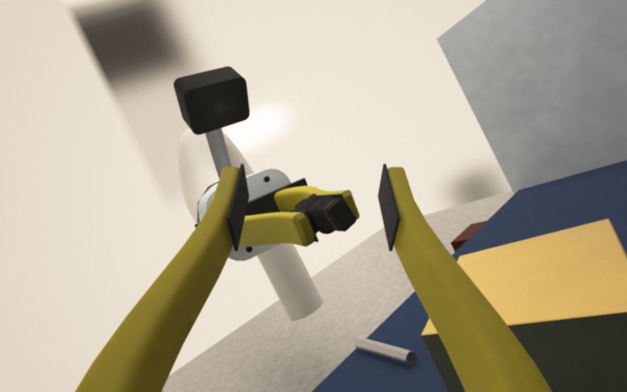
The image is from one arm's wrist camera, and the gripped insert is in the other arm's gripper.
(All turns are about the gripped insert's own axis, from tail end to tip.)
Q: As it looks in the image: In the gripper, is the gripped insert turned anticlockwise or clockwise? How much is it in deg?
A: 14 degrees anticlockwise
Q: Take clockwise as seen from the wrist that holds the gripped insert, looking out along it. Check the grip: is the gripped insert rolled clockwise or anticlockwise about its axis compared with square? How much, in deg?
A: 14 degrees clockwise
